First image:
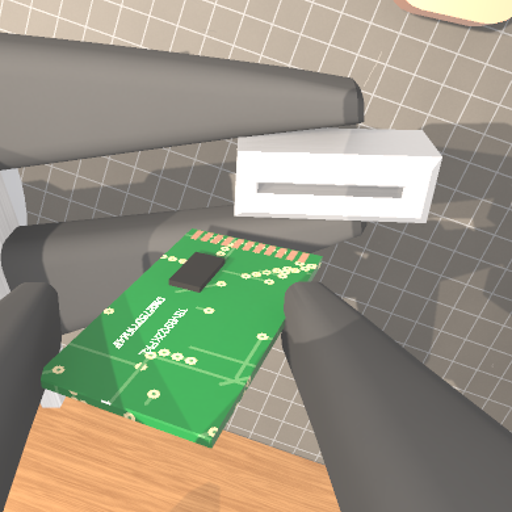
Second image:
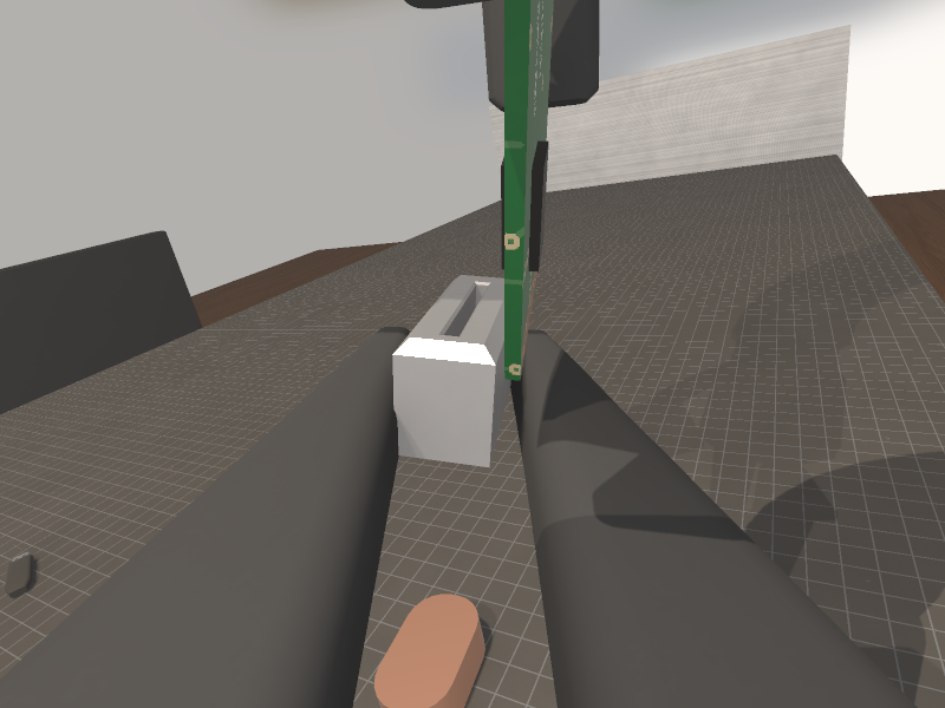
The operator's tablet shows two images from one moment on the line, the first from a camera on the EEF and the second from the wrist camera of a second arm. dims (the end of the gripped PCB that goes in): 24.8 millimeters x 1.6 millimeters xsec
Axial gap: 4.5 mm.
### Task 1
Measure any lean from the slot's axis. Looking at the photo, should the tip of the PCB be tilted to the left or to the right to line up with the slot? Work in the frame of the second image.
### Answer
To the left.
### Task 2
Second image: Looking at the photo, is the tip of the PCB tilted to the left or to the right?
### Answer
To the right.
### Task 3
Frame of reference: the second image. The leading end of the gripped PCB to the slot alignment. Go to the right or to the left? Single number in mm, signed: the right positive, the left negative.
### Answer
-7.4
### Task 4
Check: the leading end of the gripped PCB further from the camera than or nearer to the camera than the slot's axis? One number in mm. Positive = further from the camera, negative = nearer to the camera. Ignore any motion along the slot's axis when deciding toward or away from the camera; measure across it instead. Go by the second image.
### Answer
-13.6
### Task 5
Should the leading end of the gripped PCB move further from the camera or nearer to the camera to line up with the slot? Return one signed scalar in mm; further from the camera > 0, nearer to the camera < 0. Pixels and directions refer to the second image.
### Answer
13.6
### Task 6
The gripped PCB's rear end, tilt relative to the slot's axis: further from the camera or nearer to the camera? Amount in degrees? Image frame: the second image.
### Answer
20° nearer
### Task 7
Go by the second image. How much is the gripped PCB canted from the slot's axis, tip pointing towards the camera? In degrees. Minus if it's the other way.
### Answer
-20
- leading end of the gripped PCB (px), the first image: (254, 245)
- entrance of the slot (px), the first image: (329, 191)
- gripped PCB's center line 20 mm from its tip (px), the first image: (210, 298)
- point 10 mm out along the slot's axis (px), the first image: (336, 216)
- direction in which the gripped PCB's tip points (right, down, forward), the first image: [0.45, -0.49, 0.75]
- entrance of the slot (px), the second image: (468, 304)
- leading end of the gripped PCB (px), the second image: (525, 306)
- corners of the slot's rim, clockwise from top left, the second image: (476, 282), (488, 283), (458, 335), (442, 333)
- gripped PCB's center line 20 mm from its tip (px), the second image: (530, 137)
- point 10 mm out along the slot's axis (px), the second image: (471, 235)
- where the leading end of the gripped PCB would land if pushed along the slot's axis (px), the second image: (522, 341)
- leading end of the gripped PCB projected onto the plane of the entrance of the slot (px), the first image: (254, 233)
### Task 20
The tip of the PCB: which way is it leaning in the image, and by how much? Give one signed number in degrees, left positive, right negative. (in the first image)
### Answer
-20°
